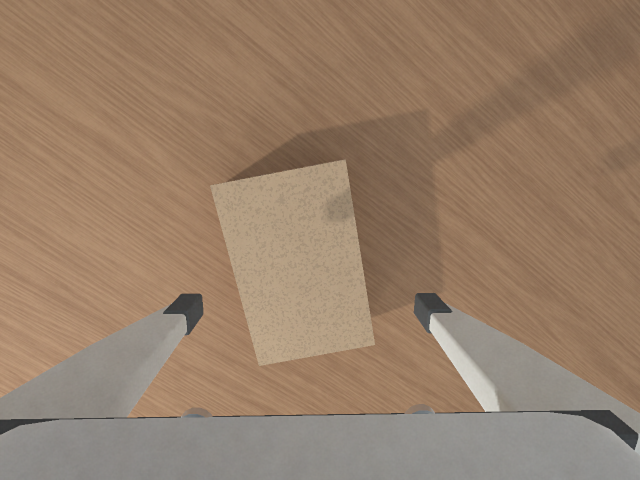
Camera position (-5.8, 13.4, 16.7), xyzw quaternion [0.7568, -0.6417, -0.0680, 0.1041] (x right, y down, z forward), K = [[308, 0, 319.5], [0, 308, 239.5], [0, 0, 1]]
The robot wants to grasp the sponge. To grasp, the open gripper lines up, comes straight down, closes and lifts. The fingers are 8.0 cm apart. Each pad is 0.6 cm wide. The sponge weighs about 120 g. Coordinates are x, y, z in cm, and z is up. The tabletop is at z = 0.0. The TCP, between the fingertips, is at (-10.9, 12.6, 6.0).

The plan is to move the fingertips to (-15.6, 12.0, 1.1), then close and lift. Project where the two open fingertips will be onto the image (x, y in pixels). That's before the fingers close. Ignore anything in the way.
(236, 342) and (377, 341)

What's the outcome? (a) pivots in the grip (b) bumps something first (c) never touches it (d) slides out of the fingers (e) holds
d
